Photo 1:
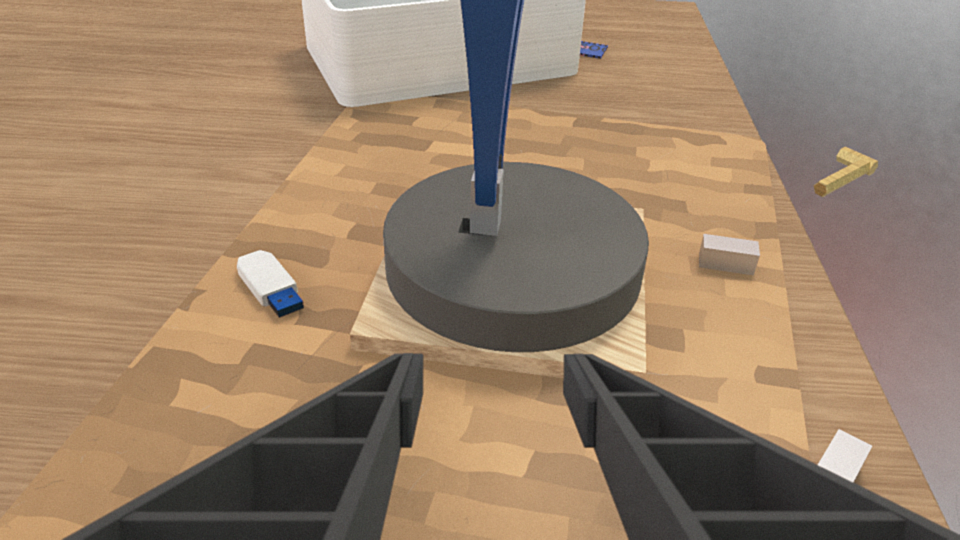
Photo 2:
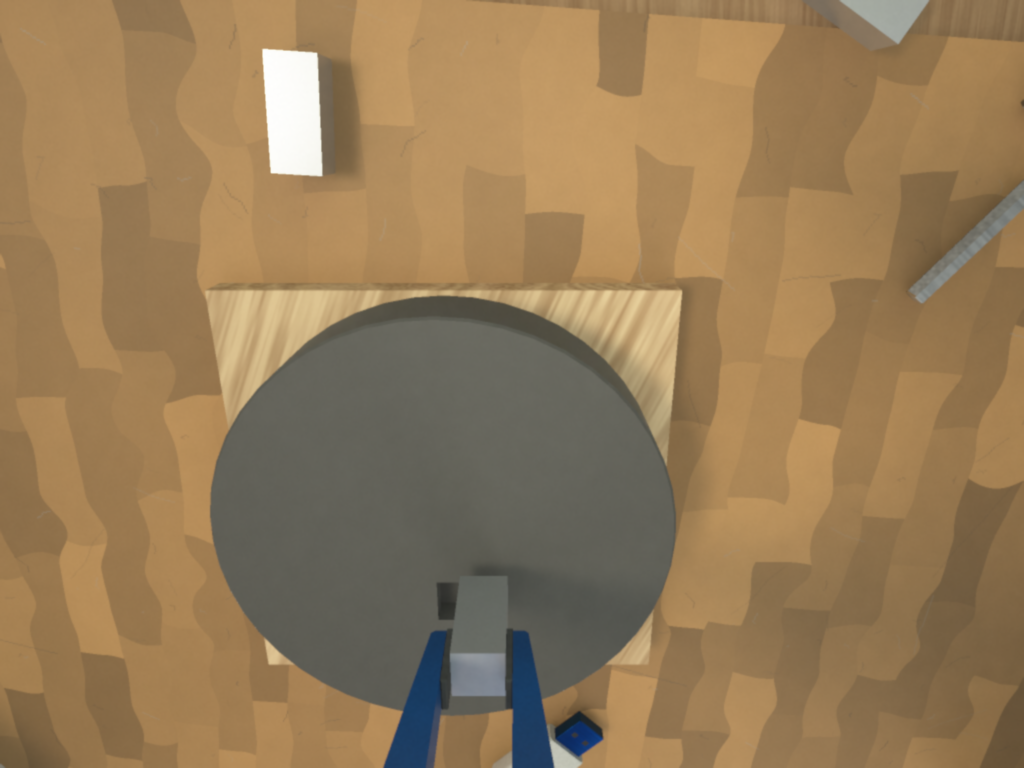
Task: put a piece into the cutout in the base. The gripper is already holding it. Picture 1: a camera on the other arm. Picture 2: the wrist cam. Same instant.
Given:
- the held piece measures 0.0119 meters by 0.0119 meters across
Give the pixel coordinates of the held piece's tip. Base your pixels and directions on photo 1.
x=485, y=226

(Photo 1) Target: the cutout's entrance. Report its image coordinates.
x=473, y=226

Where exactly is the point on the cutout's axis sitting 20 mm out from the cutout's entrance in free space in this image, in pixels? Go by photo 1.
x=474, y=188

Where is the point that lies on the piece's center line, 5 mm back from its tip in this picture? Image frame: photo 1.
x=485, y=217

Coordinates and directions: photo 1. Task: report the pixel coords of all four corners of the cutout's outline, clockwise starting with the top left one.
x=462, y=217, x=489, y=220, x=485, y=235, x=457, y=232

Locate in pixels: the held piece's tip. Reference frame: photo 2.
x=484, y=595

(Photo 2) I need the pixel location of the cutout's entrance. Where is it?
x=460, y=601

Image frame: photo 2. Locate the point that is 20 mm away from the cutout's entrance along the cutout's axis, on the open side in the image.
x=453, y=658

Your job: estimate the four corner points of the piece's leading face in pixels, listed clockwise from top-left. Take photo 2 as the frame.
x=460, y=576, x=507, y=576, x=507, y=614, x=461, y=614

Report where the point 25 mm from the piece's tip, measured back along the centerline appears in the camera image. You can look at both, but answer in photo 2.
x=478, y=671

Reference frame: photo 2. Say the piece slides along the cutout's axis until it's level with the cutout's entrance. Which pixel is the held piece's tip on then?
x=485, y=582

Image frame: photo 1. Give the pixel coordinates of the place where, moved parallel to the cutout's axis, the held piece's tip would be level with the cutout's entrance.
x=485, y=236

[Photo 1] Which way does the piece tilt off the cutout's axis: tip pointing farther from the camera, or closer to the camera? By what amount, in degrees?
0.0°

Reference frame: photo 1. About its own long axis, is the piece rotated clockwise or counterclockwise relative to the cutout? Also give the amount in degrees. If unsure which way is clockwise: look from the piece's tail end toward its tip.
0.0°

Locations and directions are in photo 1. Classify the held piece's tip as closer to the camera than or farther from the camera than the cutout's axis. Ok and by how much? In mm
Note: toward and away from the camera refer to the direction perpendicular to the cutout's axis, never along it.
Closer, 7.5 mm

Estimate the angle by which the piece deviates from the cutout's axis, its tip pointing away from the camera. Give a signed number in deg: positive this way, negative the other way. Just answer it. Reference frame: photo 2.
0.0

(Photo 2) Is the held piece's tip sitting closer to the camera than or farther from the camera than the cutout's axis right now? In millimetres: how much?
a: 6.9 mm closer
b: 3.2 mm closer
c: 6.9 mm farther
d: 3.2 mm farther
a
